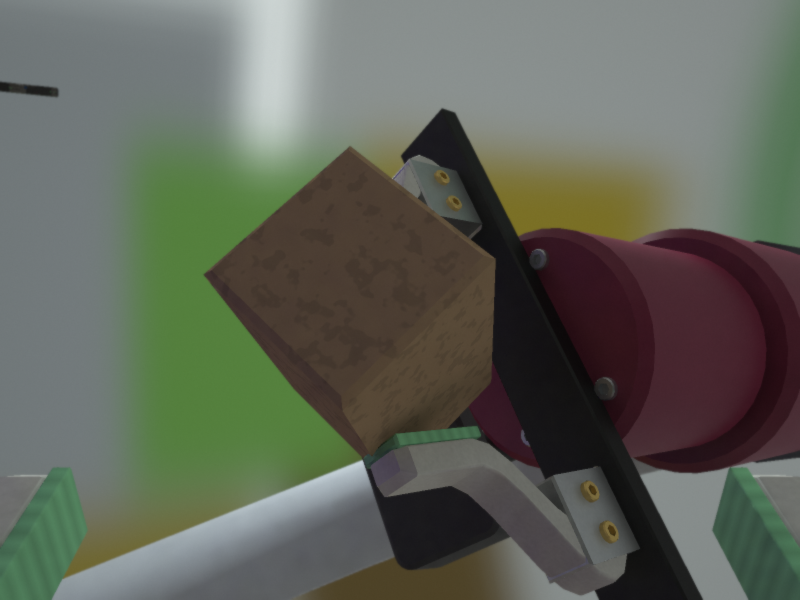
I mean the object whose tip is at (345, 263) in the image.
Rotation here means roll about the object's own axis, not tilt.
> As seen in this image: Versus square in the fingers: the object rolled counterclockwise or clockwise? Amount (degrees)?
26 degrees counterclockwise

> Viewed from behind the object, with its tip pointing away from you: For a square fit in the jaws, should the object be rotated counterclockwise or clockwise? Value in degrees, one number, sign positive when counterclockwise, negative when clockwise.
26
